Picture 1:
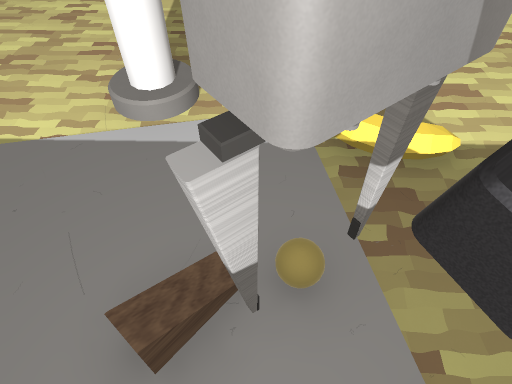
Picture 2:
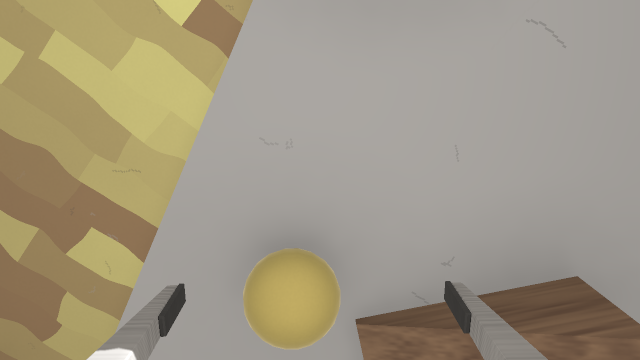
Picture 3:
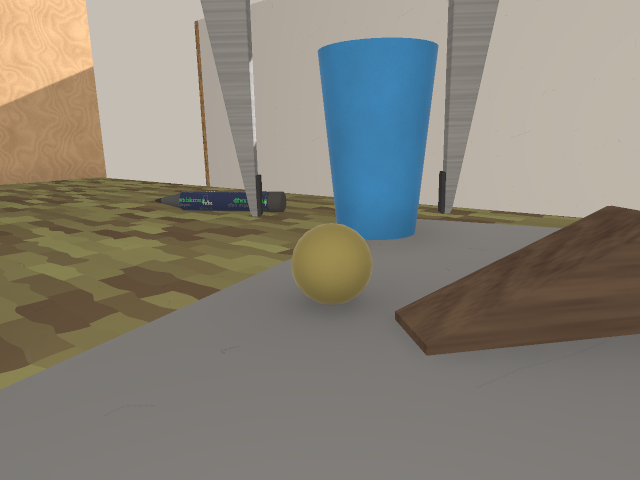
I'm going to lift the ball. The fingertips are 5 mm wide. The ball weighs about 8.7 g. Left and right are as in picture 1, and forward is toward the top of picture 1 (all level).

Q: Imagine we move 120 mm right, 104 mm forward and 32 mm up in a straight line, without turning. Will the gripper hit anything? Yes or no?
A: No
